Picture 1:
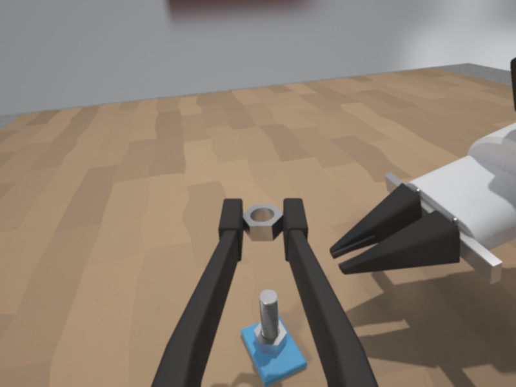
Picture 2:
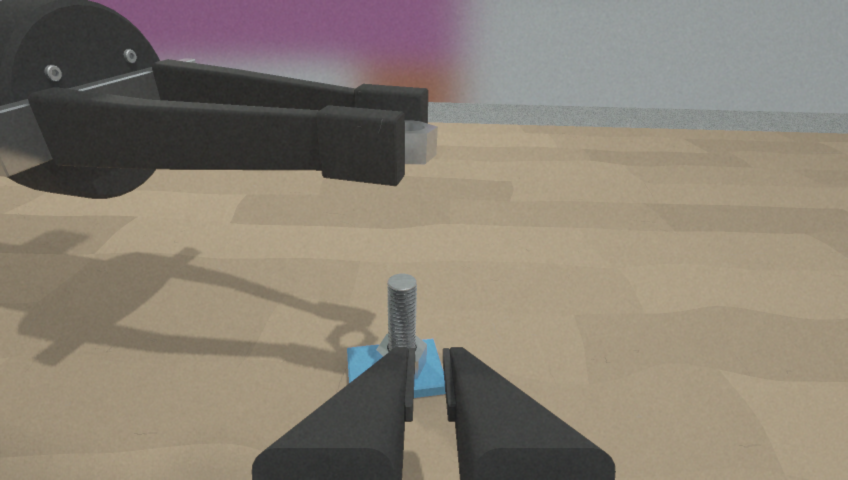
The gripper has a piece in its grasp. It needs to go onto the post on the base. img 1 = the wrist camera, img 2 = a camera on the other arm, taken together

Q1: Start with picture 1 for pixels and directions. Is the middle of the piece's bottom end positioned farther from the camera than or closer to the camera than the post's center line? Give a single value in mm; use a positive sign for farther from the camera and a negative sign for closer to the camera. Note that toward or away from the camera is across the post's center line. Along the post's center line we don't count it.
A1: 0.6
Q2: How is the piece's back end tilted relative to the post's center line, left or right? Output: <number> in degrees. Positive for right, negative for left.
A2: -3
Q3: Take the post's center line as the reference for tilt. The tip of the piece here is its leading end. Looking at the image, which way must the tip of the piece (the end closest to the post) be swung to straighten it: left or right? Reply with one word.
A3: left
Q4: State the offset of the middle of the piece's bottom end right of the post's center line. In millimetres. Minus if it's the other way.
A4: -0.6
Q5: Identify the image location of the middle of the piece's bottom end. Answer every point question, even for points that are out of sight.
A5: [263, 230]
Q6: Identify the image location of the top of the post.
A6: [268, 296]
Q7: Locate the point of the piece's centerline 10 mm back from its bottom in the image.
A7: [262, 214]
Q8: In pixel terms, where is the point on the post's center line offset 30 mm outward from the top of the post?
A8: [266, 260]
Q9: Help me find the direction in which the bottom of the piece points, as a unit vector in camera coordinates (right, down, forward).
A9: [0.11, 0.86, 0.50]
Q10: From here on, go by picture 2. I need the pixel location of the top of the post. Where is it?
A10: [402, 281]
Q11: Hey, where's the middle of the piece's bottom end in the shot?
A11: [404, 156]
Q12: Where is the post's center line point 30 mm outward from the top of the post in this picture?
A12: [402, 212]
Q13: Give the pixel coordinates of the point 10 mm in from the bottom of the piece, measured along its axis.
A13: [405, 127]
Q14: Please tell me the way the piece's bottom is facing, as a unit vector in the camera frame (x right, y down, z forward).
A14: [-0.04, 0.90, 0.44]
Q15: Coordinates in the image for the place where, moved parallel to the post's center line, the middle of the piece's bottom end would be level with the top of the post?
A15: [403, 280]
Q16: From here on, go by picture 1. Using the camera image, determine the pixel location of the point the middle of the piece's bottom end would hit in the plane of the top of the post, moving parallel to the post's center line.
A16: [267, 295]
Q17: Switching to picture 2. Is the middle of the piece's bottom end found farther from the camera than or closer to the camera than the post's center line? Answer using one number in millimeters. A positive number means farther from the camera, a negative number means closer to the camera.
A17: 0.4
